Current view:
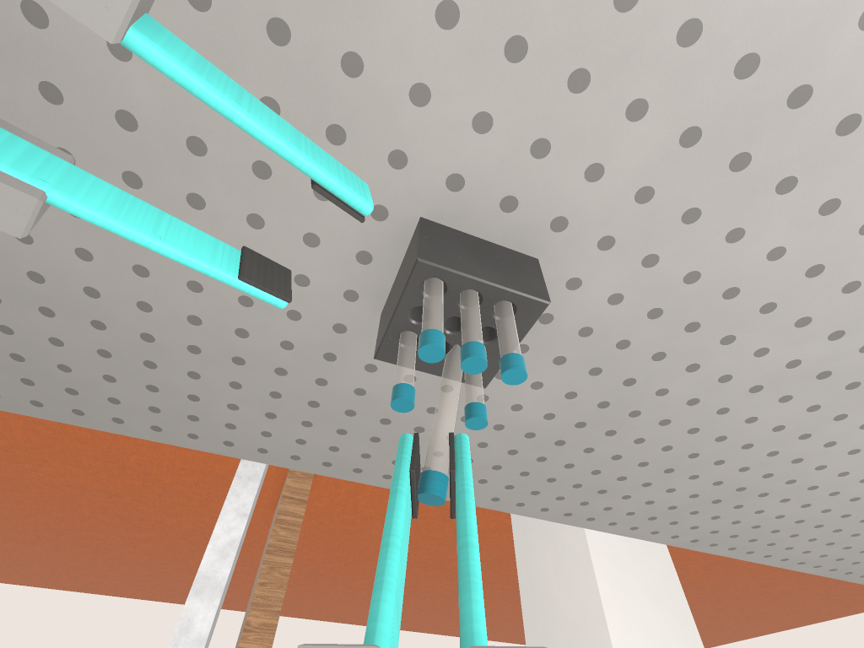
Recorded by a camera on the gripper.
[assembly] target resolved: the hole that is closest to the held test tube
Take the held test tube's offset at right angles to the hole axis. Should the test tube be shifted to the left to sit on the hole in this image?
Yes
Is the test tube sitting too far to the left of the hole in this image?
No
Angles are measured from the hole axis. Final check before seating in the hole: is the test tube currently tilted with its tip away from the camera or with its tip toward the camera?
It is tilted with its tip 2° toward the camera.
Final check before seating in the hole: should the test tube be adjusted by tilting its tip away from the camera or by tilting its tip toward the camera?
It should be adjusted by tilting its tip 2° away from the camera.
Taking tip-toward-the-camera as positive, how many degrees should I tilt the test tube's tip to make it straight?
-2 degrees
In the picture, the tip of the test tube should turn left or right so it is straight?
left
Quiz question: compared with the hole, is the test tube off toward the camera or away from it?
Away from it
